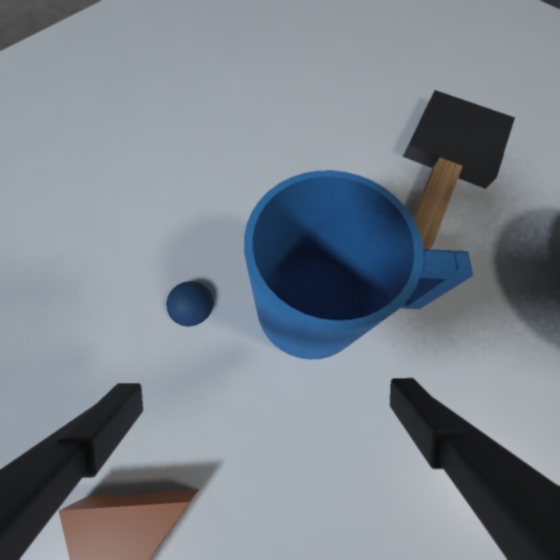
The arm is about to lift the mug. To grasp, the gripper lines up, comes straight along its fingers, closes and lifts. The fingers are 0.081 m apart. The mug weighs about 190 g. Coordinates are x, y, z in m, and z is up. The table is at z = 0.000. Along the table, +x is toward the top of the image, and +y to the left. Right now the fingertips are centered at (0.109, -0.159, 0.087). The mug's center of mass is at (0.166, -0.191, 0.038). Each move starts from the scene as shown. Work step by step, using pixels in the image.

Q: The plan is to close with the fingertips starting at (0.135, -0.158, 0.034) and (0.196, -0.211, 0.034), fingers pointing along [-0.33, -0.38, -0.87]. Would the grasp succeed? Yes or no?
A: Open fingertips: (268, 342) and (358, 239)
Their height above the table: 0.034 m
Way in: clear.
The fingers overlap it by 0.064 m from their tips.
Width at the pads: 0.070 m
Once gripped, the pads press on it head-on.
Weight: about 190 g
Center of mass: (328, 285)
The pads can hold that.
Answer: Yes

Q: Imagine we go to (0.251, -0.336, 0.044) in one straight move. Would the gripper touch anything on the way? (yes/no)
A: Path of the gripper's tip: (267, 394) to (548, 158)
Height above the table: 0.087 m to 0.044 m
After 0.052 m, a finger hits the mug at (265, 300).
Answer: yes

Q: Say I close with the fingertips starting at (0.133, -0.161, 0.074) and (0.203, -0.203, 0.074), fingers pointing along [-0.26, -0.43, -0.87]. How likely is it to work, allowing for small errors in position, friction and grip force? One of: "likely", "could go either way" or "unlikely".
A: Open fingertips: (274, 330) and (360, 188)
Their height above the table: 0.074 m
Way in: clear.
The fingers overlap it by 0.018 m from their tips.
Width at the pads: 0.070 m
Once gripped, the pads press on it about 5° from head-on.
Weight: about 190 g
Center of mass: (328, 285)
The pads can hold that.
Answer: likely

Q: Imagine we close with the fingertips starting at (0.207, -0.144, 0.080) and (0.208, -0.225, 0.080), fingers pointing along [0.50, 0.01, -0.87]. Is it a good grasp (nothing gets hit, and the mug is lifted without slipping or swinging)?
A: Open fingertips: (238, 171) and (410, 170)
Their height above the table: 0.080 m
Way in: clear.
The fingers overlap it by 0.010 m from their tips.
They meet a corner or a slope.
That's too steep for friction to hold.
Answer: No

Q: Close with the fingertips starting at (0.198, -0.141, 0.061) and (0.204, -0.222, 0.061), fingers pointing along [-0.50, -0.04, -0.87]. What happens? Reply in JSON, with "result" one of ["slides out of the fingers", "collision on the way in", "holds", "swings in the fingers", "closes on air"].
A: Open fingertips: (236, 210) and (391, 201)
Their height above the table: 0.061 m
Way in: clear.
The fingers overlap it by 0.007 m from their tips.
They meet a corner or a slope.
That's too steep for friction to hold.
Answer: {"result": "slides out of the fingers"}

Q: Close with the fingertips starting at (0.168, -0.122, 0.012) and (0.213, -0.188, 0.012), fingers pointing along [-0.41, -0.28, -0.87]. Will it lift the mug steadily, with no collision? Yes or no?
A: Open fingertips: (212, 296) and (315, 234)
Their height above the table: 0.012 m
Way in: a finger hits the dome at (195, 294).
Answer: No

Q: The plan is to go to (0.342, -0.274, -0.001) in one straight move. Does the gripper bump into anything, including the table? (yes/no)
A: Path of the gripper's tip: (267, 394) to (403, 114)
Height above the table: 0.087 m to -0.001 m
After 0.052 m, a finger hits the mug at (429, 273).
Answer: yes

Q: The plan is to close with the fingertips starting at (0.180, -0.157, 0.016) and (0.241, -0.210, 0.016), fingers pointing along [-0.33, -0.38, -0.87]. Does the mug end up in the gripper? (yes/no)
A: Open fingertips: (268, 276) and (343, 196)
Their height above the table: 0.016 m
Way in: a finger hits the mug at (261, 262).
Answer: no
